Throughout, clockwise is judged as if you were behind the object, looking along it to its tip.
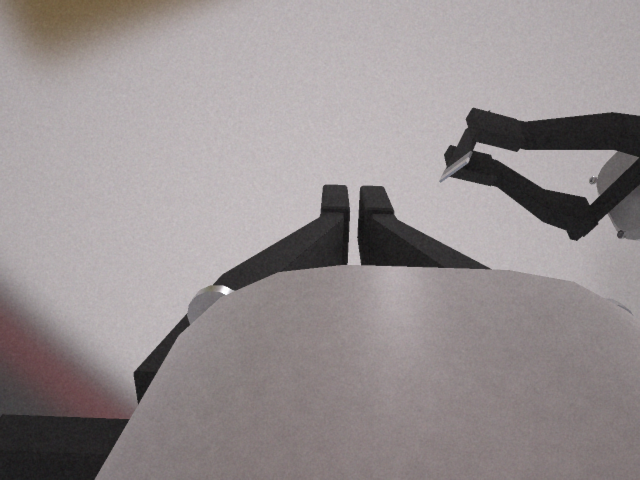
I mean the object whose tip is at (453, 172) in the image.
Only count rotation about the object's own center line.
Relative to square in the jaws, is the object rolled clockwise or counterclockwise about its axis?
Counterclockwise
